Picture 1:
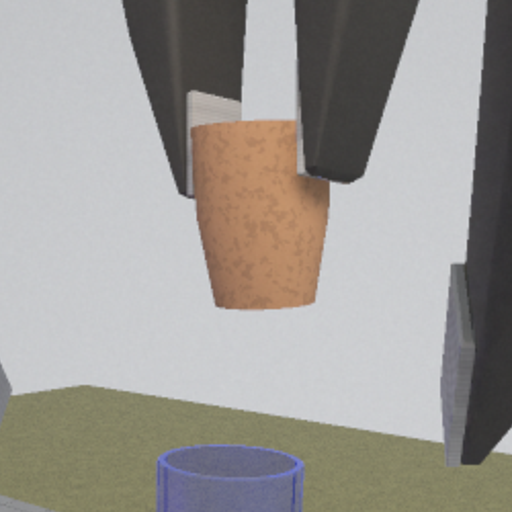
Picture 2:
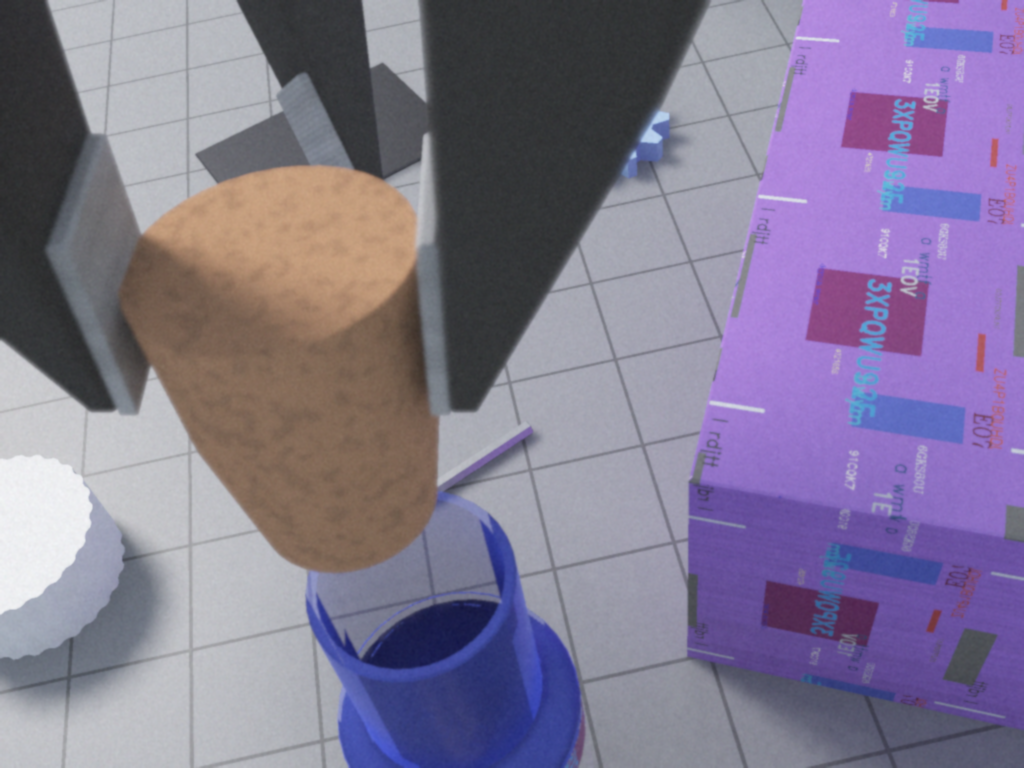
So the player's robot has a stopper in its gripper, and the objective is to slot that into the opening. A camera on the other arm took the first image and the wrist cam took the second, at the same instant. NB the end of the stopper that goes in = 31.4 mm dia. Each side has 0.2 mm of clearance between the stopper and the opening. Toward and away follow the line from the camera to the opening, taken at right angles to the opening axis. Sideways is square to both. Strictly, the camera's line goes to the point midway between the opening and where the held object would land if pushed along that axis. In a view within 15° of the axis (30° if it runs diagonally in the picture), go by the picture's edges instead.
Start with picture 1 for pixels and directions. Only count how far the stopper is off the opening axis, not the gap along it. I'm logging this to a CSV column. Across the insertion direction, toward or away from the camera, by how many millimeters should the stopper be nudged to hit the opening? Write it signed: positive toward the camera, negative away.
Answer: 5.6

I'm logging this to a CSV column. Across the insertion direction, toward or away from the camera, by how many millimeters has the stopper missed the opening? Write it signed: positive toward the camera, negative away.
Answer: -5.6

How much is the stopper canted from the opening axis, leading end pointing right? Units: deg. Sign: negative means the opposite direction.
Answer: +5

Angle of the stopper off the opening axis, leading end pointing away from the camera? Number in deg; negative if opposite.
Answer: +5

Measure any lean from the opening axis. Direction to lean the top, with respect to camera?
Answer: Away from the camera.
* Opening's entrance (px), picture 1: x=230, y=460
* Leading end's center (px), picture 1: x=265, y=303
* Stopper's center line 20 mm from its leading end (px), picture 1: x=262, y=220
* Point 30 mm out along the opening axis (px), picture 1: x=236, y=336
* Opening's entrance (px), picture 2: x=410, y=579
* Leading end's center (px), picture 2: x=349, y=500
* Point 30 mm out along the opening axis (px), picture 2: x=371, y=480
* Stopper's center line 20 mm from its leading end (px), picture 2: x=316, y=397
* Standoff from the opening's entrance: 37.9 mm
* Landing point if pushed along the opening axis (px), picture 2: x=403, y=625
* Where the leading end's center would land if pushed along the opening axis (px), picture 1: x=256, y=456
